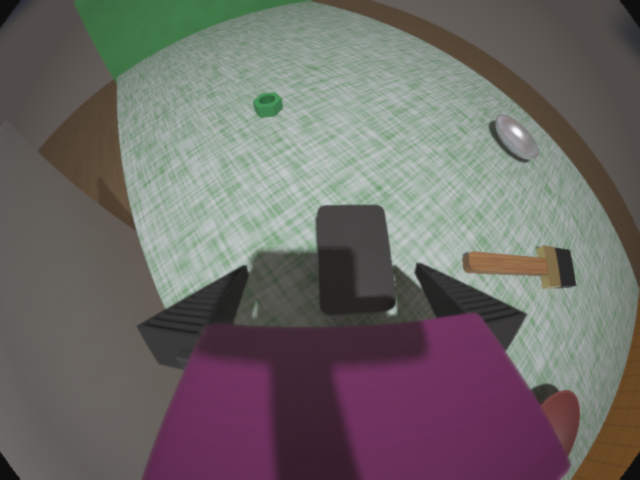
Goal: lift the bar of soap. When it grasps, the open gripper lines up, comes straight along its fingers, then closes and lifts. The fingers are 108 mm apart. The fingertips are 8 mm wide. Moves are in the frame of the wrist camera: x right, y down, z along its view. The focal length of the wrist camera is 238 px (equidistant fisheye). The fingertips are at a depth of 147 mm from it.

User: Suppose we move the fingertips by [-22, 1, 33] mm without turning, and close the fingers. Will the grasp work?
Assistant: No.
